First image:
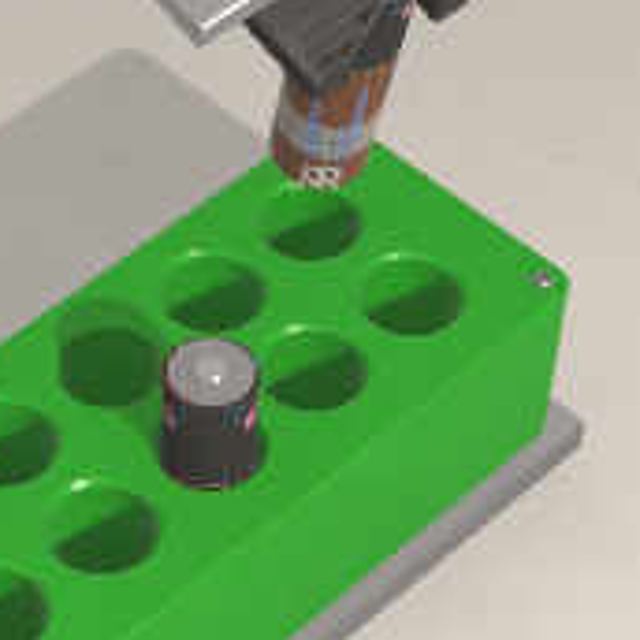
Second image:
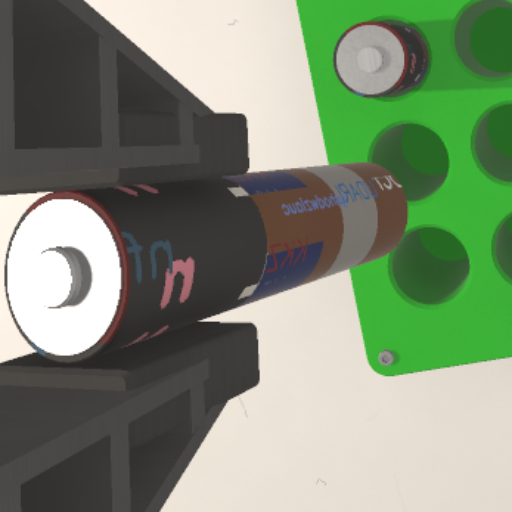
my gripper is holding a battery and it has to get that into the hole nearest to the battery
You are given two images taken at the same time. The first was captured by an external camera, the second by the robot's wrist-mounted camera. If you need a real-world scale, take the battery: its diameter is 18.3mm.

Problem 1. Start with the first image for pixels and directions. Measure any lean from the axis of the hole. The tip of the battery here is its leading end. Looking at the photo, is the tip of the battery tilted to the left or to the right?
To the left.

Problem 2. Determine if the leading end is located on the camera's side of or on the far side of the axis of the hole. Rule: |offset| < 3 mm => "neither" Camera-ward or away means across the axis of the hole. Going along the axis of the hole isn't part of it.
neither

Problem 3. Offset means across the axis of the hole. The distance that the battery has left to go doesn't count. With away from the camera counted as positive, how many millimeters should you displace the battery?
-1.8 mm

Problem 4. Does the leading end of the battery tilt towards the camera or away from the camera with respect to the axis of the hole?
away

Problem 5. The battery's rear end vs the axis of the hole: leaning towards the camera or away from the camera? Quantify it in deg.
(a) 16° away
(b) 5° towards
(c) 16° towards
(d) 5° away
c

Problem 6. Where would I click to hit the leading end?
(318, 145)

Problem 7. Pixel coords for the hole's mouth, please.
(311, 367)

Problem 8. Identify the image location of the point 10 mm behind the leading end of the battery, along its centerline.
(326, 118)

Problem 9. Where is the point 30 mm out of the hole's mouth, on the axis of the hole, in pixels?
(318, 264)

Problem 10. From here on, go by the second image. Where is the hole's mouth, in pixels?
(409, 163)

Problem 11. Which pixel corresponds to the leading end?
(365, 210)

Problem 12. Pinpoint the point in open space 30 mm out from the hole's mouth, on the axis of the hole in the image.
(386, 182)

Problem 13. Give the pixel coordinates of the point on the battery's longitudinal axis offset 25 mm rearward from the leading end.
(285, 228)

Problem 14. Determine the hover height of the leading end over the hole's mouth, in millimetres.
59.6

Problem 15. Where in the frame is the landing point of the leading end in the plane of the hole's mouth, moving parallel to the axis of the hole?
(418, 163)

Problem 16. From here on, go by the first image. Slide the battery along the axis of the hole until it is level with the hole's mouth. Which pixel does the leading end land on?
(305, 359)

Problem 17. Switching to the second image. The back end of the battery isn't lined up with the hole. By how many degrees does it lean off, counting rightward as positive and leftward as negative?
-16°
